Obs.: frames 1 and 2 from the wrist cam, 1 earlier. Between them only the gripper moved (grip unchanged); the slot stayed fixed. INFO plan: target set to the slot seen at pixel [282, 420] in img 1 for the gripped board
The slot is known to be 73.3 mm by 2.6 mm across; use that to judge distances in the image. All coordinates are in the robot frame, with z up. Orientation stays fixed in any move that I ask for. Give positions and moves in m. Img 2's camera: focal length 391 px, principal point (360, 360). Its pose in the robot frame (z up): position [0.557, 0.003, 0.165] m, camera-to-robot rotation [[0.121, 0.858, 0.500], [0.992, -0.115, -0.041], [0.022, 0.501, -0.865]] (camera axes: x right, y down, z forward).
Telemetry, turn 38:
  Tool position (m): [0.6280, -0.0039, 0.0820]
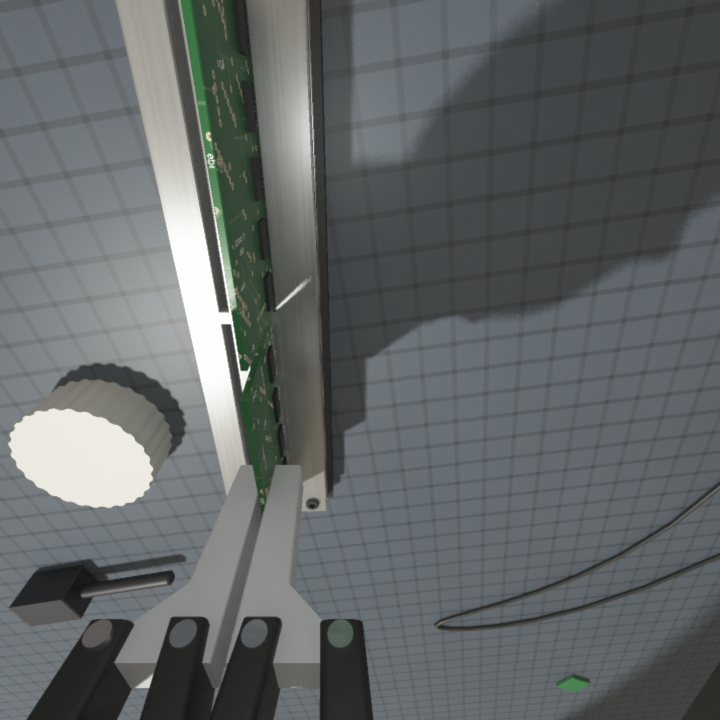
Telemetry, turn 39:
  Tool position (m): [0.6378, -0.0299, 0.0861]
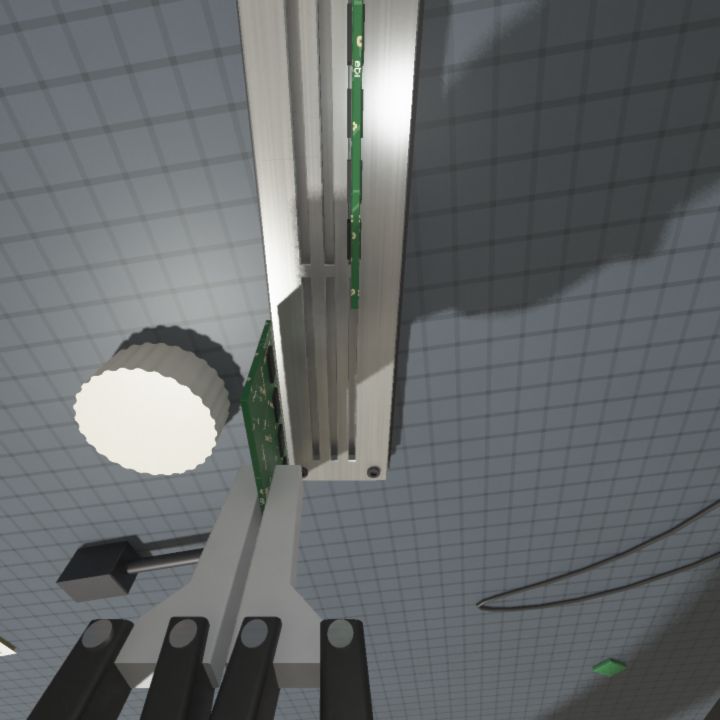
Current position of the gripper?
[0.6378, -0.0299, 0.0861]
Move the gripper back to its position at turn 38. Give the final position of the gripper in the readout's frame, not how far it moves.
[0.6280, -0.0039, 0.0820]
